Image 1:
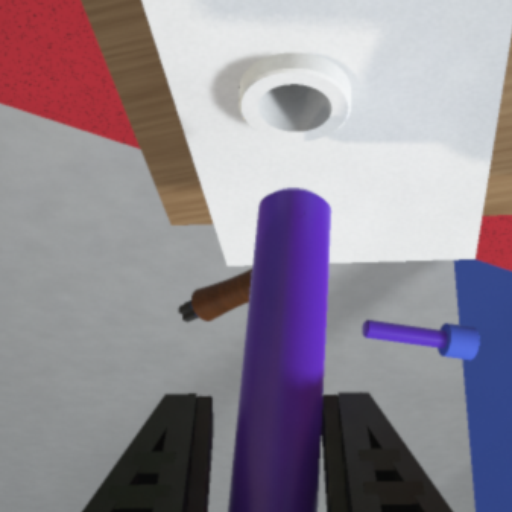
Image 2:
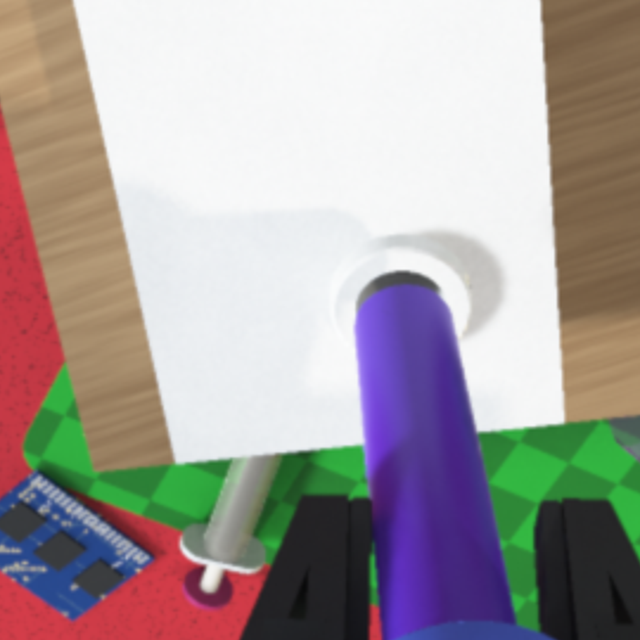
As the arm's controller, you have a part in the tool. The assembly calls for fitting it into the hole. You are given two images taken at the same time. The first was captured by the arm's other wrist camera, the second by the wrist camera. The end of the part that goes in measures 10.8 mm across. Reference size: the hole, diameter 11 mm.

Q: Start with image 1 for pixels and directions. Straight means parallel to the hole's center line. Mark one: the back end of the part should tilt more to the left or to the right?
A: right
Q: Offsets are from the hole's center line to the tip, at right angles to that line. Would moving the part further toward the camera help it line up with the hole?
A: Yes
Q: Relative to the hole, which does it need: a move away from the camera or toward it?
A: toward
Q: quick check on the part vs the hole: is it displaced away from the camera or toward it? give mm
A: away from the camera, 6.9 mm
